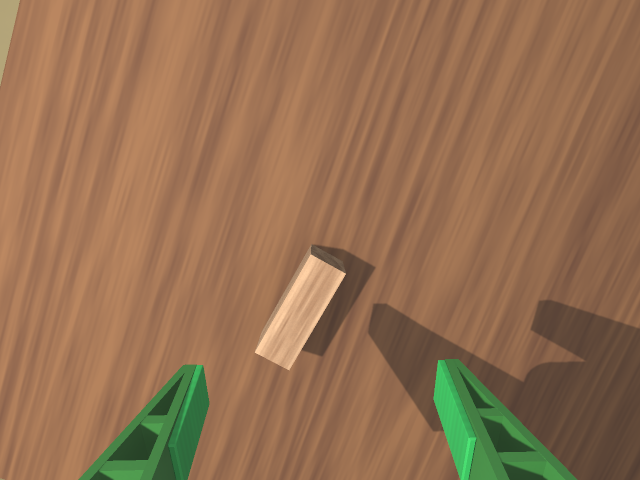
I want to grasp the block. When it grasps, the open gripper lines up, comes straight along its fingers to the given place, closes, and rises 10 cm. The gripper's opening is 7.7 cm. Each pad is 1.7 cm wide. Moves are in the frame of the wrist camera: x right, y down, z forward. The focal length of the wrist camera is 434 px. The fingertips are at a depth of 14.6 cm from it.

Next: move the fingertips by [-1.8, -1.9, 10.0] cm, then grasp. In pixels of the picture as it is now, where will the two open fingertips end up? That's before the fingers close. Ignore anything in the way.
[221, 291] and [357, 289]

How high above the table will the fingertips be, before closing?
1.7 cm

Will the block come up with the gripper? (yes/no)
yes
